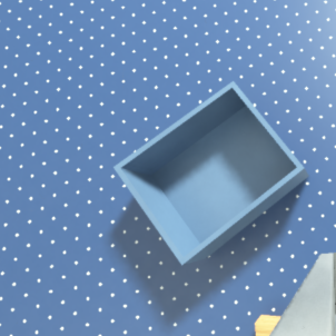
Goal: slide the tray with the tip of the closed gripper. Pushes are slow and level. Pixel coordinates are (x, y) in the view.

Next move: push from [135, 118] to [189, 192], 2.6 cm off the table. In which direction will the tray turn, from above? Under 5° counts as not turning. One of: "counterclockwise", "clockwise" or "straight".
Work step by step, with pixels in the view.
In the view, it goes mostly down.
The center of mass is at [222, 173]. Projected to the push's height, it's at [216, 170].
The push's line passes left of the center of mass.
Pushing down, left of the center of mass, turns it counterclockwise.
Answer: counterclockwise
